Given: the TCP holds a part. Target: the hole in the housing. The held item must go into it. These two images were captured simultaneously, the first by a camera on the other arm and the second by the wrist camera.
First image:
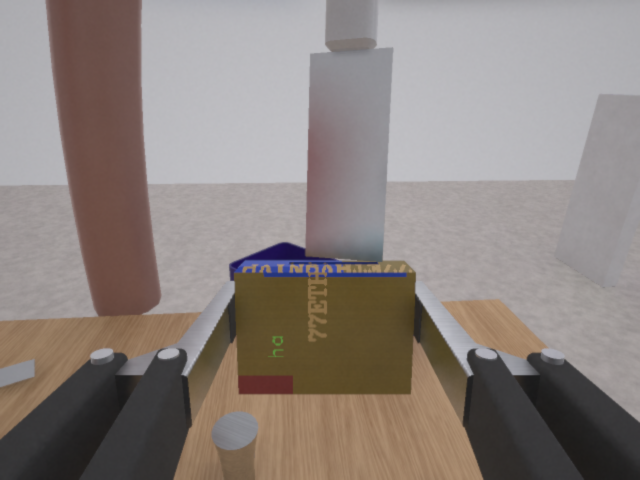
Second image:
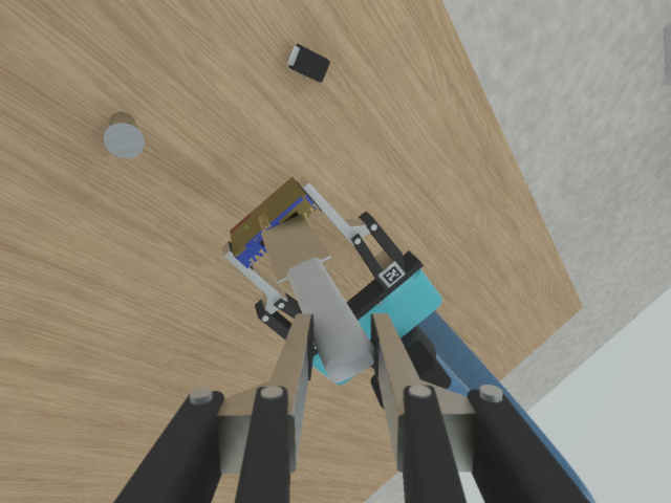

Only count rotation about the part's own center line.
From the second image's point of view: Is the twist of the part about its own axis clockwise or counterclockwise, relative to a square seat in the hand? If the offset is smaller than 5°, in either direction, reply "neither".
Counterclockwise
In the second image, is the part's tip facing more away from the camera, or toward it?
Away
